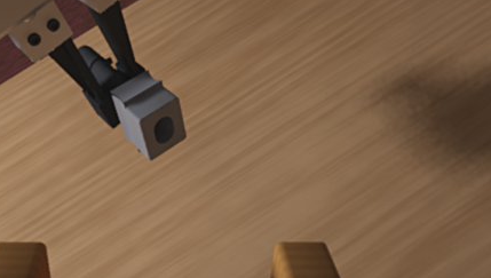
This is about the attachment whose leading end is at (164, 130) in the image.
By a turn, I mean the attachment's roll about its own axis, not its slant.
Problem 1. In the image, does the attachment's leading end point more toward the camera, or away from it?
Toward

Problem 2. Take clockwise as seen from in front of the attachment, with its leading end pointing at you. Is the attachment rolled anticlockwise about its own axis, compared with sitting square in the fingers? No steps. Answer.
No
